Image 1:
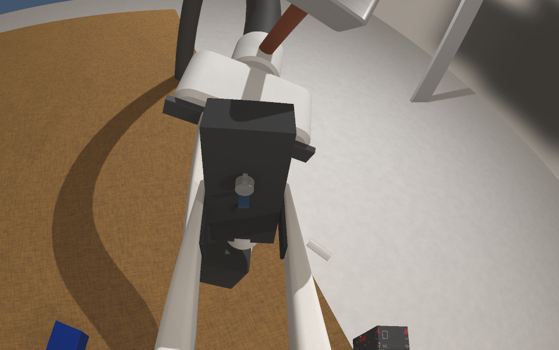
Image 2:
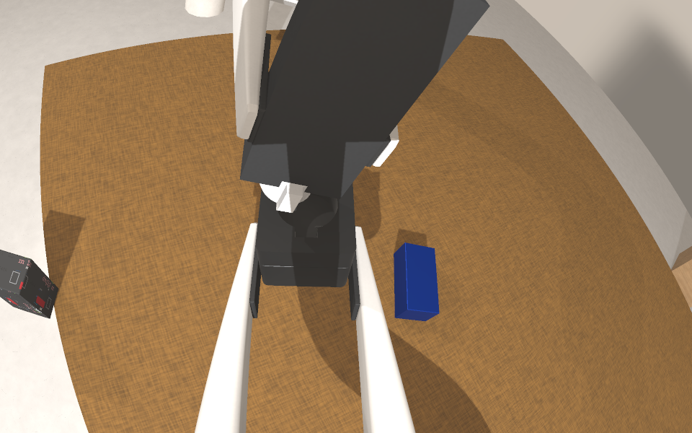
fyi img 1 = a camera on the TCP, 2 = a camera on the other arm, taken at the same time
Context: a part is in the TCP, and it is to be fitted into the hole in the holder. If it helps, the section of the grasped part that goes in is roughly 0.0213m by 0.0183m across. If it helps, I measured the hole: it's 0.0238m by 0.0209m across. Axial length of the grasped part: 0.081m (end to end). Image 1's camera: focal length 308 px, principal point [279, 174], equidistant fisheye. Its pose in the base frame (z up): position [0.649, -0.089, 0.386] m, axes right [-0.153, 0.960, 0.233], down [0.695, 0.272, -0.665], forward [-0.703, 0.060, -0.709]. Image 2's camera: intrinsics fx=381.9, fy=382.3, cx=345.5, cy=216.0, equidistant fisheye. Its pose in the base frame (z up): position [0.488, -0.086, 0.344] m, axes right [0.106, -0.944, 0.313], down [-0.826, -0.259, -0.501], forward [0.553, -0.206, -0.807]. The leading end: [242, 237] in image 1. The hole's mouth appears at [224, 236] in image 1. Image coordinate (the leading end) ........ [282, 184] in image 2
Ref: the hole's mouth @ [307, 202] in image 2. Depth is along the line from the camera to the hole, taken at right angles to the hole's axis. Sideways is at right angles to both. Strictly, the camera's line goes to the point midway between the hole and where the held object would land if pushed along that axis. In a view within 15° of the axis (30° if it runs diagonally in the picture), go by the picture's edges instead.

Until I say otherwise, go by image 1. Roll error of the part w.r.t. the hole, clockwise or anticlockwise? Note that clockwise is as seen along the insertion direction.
Anticlockwise
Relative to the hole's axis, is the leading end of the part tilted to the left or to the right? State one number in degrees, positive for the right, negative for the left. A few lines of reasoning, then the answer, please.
Leading end at [242, 237]
50 mm back along its center line: [245, 174]
If it were straight, that would be at [283, 182]
The difference has a component of 35.4 px to the left
At about 2.45 px/mm, that's 35.4 / 2.45 = 14.4 mm
Its rear end leans asin(14.4 / 50) = 17° that way, so its leading end points to the right
Answer: 17
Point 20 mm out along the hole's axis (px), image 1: [236, 218]
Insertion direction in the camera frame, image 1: [-0.42, 0.60, 0.68]
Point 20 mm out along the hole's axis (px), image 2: [309, 164]
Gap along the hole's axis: 7.4 mm
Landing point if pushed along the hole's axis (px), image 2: [283, 198]
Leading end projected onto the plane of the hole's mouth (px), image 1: [238, 242]
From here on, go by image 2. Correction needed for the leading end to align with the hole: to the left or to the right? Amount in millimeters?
Right, 8.1 mm
